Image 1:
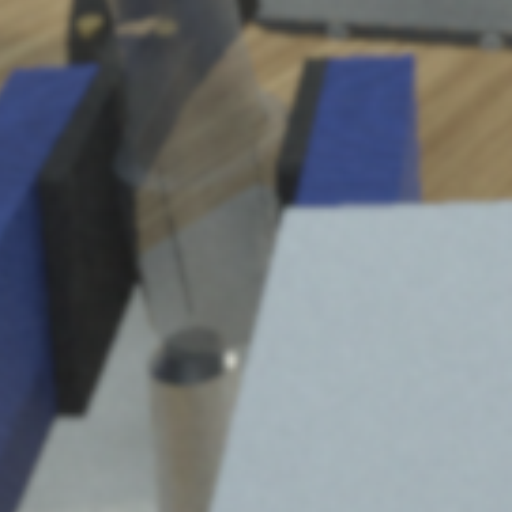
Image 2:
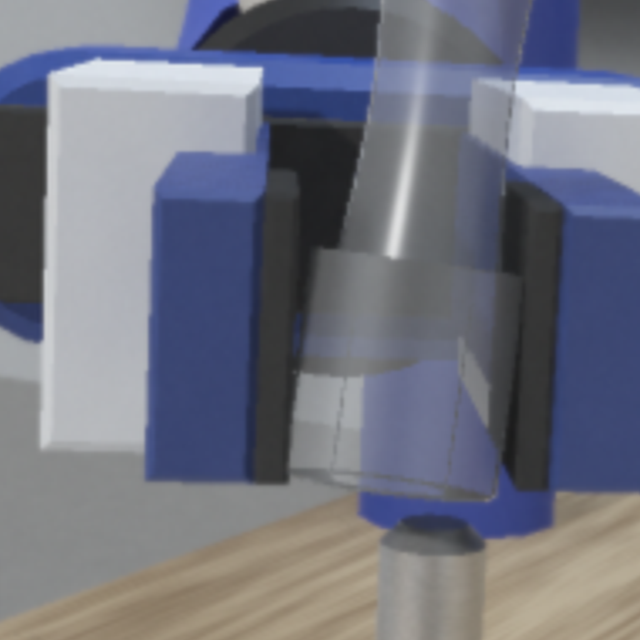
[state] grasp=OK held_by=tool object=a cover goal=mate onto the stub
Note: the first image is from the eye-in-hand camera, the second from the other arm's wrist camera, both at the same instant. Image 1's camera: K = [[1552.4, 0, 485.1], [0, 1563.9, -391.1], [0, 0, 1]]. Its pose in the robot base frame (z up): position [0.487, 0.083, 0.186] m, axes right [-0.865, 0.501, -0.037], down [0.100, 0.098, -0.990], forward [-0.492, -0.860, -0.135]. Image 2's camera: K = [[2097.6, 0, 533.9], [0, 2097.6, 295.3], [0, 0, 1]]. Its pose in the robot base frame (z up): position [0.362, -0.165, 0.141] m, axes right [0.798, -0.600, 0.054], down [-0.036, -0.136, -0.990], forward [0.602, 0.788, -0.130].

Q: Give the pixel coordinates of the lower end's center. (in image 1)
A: x=233, y=292

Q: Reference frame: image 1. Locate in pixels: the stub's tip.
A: x=191, y=343

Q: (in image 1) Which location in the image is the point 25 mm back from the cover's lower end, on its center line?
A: x=182, y=44

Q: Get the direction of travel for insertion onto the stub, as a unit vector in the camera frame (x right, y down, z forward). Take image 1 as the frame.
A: [0.04, 0.99, 0.14]

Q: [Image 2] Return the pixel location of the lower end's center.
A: x=388, y=484

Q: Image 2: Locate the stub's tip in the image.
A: x=434, y=522

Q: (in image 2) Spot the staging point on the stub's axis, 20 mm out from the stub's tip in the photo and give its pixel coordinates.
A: x=447, y=250

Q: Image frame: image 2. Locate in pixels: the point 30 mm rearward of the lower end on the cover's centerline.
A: x=446, y=69

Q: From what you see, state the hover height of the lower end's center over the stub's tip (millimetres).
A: 3.2 mm

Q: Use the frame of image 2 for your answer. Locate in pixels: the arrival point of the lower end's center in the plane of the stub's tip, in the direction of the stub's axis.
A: x=386, y=529

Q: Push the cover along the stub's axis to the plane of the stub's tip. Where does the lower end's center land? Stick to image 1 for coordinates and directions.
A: x=236, y=325

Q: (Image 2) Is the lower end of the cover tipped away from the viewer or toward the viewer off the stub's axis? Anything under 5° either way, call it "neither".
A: Toward

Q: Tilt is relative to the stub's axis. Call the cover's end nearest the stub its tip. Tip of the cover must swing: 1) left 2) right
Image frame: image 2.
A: 2

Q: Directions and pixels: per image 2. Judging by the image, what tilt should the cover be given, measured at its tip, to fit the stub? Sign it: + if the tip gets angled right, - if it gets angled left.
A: 5°

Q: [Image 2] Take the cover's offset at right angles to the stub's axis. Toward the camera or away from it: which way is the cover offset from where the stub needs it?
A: Toward

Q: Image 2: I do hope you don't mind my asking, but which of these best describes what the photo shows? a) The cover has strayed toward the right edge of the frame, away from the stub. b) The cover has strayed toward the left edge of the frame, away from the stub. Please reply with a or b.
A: b

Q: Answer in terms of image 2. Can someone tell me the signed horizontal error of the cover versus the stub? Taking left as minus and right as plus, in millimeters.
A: -3.5 mm

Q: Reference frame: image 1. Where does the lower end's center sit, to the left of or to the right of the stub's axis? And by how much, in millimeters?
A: Right, 4.0 mm

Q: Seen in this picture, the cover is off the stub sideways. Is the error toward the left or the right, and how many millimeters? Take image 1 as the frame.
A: Toward the right, 4.0 mm
